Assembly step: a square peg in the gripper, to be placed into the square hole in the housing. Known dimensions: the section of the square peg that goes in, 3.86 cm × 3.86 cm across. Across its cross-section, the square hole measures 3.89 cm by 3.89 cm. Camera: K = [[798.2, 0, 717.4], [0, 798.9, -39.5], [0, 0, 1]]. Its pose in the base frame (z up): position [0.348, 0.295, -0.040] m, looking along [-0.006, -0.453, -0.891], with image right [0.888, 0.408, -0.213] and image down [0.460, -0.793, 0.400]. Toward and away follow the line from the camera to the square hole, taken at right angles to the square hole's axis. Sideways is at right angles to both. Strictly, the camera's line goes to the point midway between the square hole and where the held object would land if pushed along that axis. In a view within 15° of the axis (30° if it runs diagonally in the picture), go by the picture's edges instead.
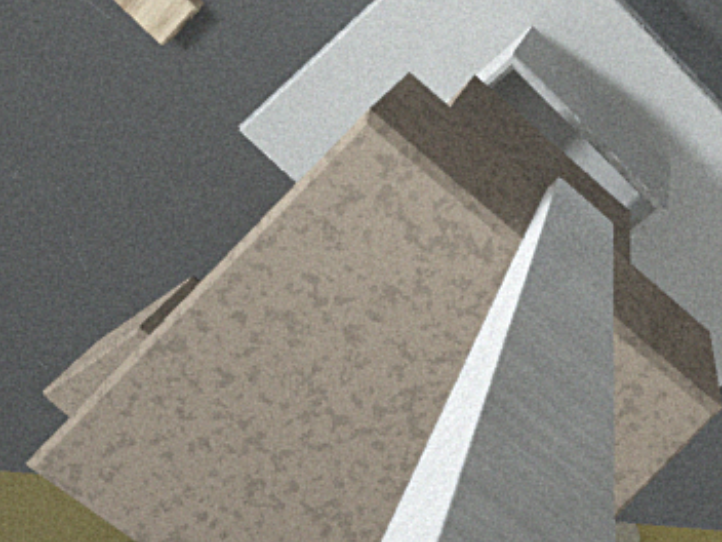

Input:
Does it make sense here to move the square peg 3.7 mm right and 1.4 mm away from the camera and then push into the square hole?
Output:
No. Tilt the square peg's rear end 7 deg away from the camera, pivoting on its leading end. Twist it 4 deg clockwise, as seen from its rear end. Then make that move, and push it straight in.
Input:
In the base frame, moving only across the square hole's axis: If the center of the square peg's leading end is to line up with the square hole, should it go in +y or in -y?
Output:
-y
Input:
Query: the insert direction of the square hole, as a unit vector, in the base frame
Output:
[-0.12, -0.29, -0.95]
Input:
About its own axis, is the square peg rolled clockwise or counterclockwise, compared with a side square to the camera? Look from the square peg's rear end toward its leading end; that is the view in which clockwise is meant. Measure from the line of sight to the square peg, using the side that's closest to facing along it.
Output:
Clockwise
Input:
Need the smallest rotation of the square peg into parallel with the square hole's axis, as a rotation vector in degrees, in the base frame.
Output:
[7, -2, 0]
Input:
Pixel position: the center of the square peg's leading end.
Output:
[481, 219]
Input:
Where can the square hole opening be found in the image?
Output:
[511, 202]
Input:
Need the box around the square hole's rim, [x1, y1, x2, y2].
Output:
[370, 70, 650, 325]
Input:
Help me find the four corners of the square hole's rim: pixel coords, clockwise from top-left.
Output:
[370, 196], [512, 70], [650, 208], [510, 325]
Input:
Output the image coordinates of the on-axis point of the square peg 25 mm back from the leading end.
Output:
[450, 291]
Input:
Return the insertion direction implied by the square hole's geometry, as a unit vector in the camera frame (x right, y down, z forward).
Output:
[-0.02, -0.21, 0.98]
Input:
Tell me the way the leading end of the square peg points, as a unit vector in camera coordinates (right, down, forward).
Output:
[-0.11, -0.12, 0.99]
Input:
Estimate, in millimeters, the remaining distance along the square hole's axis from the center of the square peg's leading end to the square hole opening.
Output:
11.6 mm
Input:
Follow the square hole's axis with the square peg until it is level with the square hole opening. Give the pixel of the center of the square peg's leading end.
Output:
[496, 188]
